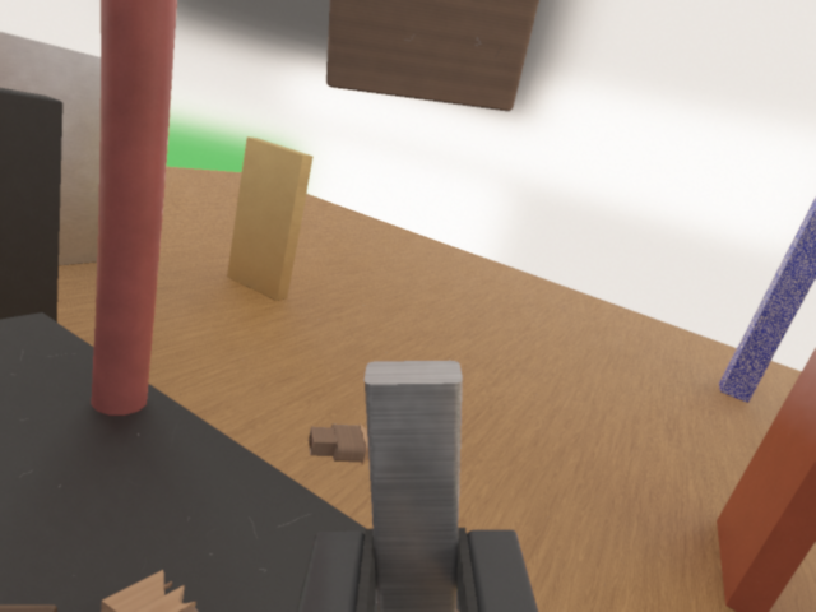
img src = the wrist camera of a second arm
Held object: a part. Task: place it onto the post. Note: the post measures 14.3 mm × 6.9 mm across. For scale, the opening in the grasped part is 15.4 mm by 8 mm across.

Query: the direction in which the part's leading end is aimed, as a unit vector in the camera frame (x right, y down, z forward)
[-0.14, 0.84, 0.53]

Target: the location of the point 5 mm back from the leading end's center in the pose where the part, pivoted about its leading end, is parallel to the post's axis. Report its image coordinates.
(414, 45)

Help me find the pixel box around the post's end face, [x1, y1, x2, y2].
[363, 360, 463, 384]

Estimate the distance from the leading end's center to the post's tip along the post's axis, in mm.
39 mm

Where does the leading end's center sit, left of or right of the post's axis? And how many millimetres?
right, 1 mm

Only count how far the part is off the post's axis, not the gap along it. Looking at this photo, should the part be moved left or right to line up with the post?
It should be moved left.

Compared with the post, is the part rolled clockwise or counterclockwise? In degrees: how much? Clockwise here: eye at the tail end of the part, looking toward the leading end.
counterclockwise, 7°

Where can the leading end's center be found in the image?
(415, 89)

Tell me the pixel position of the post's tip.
(413, 371)

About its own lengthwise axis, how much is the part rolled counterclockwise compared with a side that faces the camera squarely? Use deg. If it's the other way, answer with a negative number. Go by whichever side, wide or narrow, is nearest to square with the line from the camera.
8

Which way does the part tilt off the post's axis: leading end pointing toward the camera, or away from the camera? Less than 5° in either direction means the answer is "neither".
away

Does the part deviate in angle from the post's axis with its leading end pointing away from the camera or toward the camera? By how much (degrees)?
away, 10°

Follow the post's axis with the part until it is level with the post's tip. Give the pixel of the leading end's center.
(418, 357)

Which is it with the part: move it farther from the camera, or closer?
Move it closer to the camera, 5 mm.

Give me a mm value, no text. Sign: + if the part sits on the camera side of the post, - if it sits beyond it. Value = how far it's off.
-5

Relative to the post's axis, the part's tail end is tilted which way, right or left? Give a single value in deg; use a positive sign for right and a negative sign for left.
9

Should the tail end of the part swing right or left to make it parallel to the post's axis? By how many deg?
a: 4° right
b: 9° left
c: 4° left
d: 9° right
b

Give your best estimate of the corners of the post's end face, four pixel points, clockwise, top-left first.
(367, 361), (458, 360), (463, 383), (363, 384)
